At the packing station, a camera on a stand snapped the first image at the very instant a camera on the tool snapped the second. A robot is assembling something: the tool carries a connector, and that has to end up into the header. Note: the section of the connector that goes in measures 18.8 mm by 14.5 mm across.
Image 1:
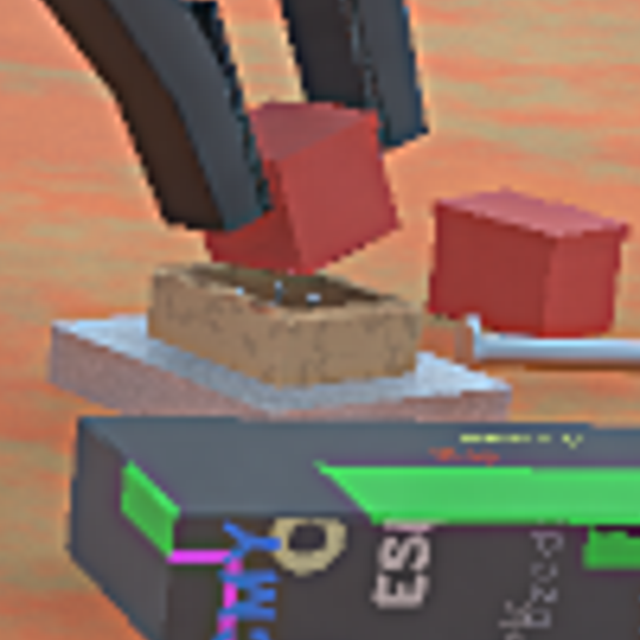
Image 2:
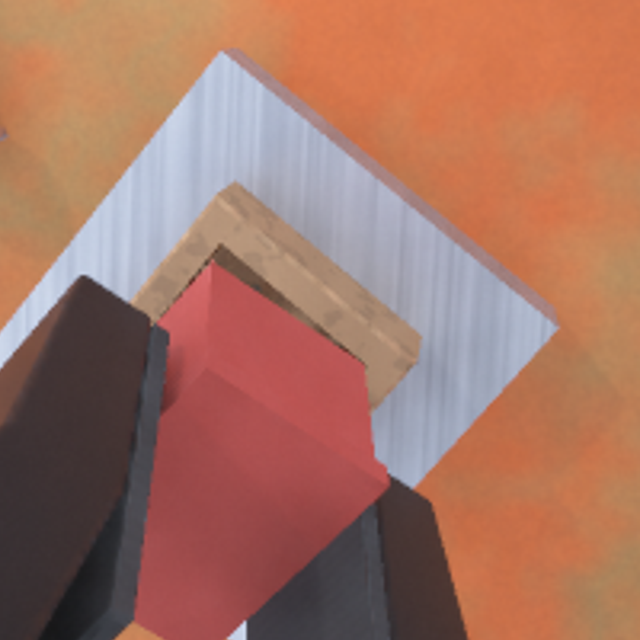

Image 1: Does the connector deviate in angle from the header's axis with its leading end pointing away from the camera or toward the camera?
Away
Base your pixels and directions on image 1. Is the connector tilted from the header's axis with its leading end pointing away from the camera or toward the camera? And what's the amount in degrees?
Away, 6°
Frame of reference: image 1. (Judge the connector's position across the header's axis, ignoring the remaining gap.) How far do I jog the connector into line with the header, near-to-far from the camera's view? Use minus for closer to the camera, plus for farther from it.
+0.9 mm
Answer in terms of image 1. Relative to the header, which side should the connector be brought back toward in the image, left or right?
Left
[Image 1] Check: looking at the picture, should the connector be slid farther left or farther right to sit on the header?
Farther left
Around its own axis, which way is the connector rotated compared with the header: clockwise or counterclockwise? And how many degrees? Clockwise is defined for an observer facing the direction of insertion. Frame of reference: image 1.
Clockwise, 1°
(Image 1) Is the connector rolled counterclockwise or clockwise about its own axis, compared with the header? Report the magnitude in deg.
Clockwise, 1°
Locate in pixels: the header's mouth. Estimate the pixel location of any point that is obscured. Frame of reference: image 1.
(287, 285)
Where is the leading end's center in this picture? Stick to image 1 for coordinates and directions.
(305, 246)
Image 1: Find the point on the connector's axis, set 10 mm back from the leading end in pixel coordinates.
(283, 165)
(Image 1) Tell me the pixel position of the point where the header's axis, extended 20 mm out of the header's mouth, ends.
(305, 116)
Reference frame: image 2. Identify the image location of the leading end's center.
(213, 392)
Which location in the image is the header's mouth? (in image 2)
(219, 392)
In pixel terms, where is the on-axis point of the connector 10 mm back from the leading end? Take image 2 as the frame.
(207, 479)
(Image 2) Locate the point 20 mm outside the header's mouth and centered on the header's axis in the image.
(156, 485)
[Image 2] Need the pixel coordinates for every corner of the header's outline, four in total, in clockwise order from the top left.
(220, 242), (367, 366), (217, 538), (78, 417)
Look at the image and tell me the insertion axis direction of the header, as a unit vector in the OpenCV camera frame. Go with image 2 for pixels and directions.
[0.20, -0.10, 0.97]
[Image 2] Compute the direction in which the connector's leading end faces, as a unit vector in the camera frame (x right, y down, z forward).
[0.03, -0.42, 0.91]
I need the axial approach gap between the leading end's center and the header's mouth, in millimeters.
5.1 mm
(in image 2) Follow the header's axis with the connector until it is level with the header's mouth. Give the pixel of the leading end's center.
(226, 373)
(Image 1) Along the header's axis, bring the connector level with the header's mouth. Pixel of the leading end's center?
(300, 288)
